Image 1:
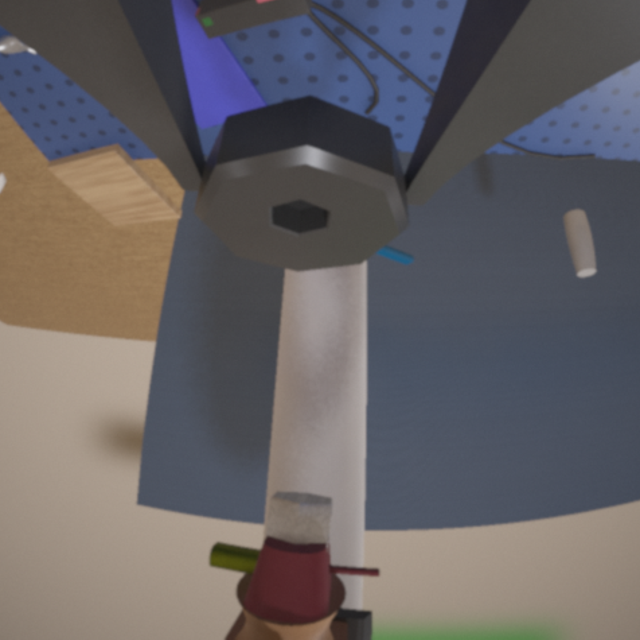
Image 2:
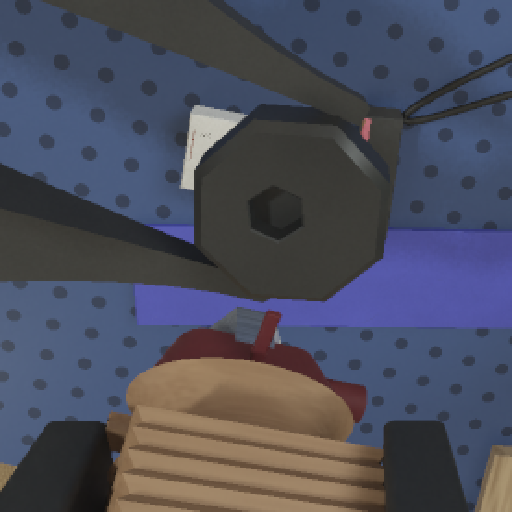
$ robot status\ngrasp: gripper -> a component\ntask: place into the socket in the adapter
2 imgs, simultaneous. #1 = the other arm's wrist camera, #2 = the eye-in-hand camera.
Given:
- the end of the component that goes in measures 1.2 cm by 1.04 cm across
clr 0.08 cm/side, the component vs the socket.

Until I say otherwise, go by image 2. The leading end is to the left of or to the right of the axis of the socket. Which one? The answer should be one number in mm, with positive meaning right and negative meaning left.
0.0
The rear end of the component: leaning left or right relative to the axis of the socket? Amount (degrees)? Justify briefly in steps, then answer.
Leading end at (246, 333)
30 mm back along its center line: (241, 483)
If it were straight, that would be at (213, 463)
The difference has a component of 32.4 px right
At about 7.91 px/mm, that's 32.4 / 7.91 = 4.1 mm
Its rear end leans asin(4.1 / 30) = 8° that way, so its leading end points left
Answer: 8° right
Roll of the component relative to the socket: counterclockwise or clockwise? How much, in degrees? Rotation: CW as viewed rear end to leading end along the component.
7° counterclockwise
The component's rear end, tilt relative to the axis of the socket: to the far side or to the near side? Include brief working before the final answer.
Leading end at (246, 333)
30 mm back along its center line: (241, 483)
If it were straight, that would be at (213, 463)
The difference has a component of 16.5 px to the far side
At about 6.26 px/mm, that's 16.5 / 6.26 = 2.6 mm
Its rear end leans asin(2.6 / 30) = 5° that way, so its leading end points to the near side
Answer: far side
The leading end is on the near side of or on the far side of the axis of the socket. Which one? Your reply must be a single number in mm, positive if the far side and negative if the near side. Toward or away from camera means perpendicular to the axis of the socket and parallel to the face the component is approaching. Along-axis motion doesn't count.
-3.4
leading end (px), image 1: (302, 497)
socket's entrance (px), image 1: (299, 219)
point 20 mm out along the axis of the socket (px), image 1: (293, 305)
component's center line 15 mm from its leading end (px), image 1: (293, 575)
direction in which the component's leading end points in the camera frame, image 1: [0.10, -0.92, 0.37]
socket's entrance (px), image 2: (275, 214)
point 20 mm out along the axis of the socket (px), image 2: (266, 252)
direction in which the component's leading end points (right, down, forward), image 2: [-0.12, -0.47, 0.88]
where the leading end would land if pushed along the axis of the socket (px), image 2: (279, 201)
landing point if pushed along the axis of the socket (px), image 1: (315, 218)
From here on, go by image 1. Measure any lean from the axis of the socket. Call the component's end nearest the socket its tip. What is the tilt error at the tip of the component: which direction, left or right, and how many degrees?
Right, 3°
